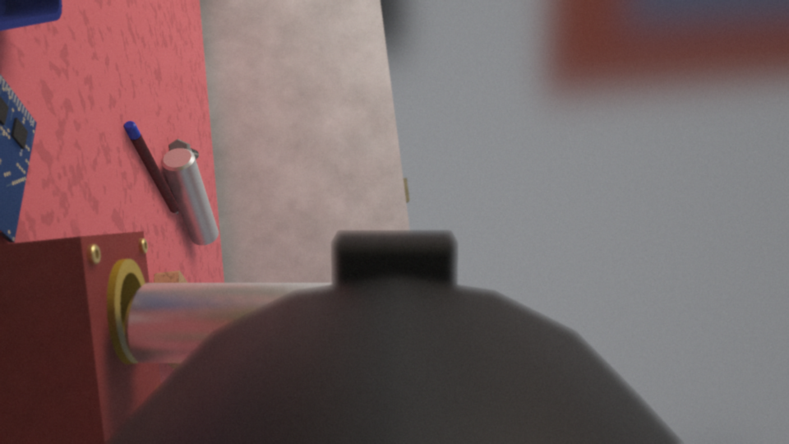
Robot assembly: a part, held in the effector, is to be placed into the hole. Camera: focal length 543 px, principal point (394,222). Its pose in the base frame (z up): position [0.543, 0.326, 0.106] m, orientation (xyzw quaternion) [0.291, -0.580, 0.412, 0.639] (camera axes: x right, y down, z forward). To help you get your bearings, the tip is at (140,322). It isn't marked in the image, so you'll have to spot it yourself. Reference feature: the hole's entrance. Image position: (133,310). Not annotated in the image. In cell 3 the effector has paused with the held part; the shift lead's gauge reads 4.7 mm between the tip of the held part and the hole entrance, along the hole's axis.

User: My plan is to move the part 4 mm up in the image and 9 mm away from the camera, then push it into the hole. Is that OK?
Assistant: No. Tilt the part's back end 7 degrees up in the image and 8 degrees away from the camera, pivoting on its tip. Then make that move, and slide it straight in.
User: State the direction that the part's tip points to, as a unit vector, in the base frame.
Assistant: [0.01, -0.19, -0.98]
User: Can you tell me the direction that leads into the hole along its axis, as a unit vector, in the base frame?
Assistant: [0.00, 0.00, -1.00]
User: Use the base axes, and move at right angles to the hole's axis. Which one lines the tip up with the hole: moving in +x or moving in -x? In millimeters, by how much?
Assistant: -x, 2 mm
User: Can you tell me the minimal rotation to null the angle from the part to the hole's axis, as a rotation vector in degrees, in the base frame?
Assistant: [11, 1, 0]
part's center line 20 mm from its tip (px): (204,322)
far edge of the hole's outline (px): (145,309)
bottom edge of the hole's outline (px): (136,348)
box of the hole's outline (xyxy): [120, 272, 145, 348]
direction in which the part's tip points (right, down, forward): [-1.00, 0.00, 0.00]
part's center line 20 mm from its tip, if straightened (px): (207,314)
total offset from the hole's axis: 10 mm
